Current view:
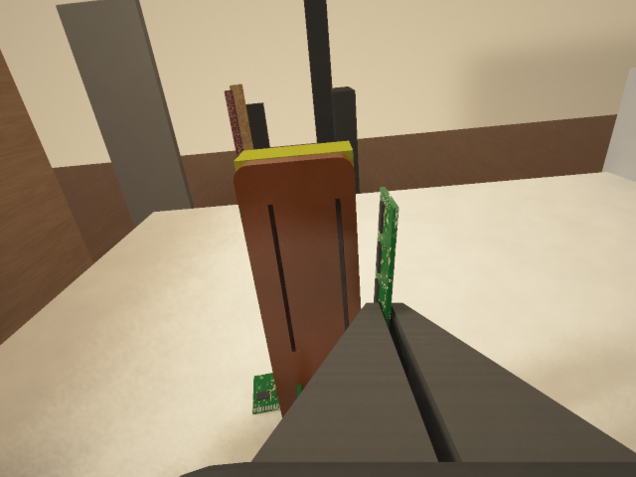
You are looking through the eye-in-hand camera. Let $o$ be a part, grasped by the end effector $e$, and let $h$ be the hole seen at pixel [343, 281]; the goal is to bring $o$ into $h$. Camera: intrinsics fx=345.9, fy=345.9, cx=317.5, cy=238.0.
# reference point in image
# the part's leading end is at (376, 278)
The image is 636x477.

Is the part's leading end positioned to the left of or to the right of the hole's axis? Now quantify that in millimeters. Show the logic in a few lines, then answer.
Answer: Leading end at (376, 278), hole at (343, 281)
Gap along the axis ≈ 5.4 mm
Pushed straight in, it lands at (374, 271)
Its miss has a component of 32.7 px to the right
Scale that way ≈ 2.47 px/mm
Offset = 32.7 / 2.47 = 13.2 mm
Answer: 13.2 mm right
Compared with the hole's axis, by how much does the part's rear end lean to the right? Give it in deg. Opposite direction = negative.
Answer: -2
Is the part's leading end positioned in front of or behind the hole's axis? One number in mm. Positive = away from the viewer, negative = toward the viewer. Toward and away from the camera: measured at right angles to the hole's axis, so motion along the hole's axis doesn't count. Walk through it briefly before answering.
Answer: Leading end at (376, 278), hole at (343, 281)
Gap along the axis ≈ 5.4 mm
Pushed straight in, it lands at (374, 271)
Its miss has a component of 4.6 px toward the viewer
Scale that way ≈ 2.08 px/mm
Offset = 4.6 / 2.08 = 2.2 mm
Answer: -2.2
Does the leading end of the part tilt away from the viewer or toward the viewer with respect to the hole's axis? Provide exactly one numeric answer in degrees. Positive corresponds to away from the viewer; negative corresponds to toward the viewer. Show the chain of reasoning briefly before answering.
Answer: If it were straight, the part would be seen about 34° from end-on
It's seen about 25° from end-on
Its rear end leans 34 - 25 = 9° toward the viewer, so its leading end points away from the viewer
Answer: 9
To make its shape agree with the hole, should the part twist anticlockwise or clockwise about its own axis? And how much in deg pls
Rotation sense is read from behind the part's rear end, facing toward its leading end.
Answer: 5° anticlockwise
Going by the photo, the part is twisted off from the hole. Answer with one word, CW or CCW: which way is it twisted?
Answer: CW
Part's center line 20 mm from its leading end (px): (382, 302)
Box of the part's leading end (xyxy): [370, 190, 384, 353]
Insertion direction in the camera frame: [0.00, -0.44, 0.90]
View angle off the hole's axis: 33°
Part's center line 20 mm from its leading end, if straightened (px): (385, 310)
